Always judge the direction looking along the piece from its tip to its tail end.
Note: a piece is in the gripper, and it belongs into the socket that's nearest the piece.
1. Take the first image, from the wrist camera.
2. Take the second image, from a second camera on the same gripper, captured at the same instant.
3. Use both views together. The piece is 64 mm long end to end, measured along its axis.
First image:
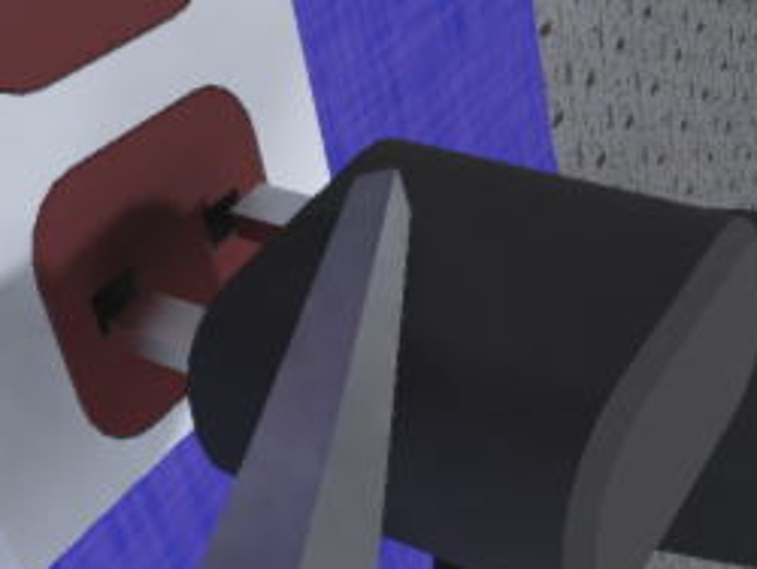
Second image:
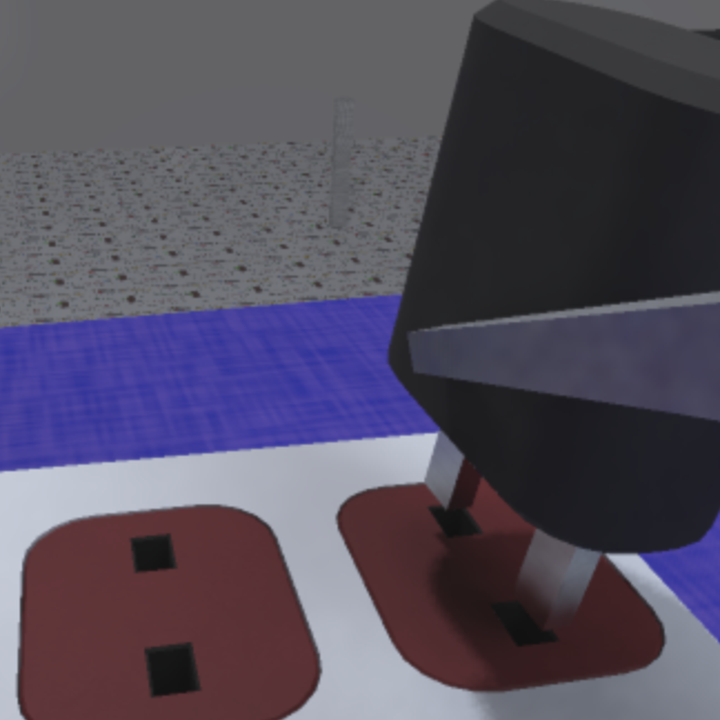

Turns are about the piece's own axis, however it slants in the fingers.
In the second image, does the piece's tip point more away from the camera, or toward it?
Away
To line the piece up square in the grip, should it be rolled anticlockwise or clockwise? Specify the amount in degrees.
Anticlockwise, 5°
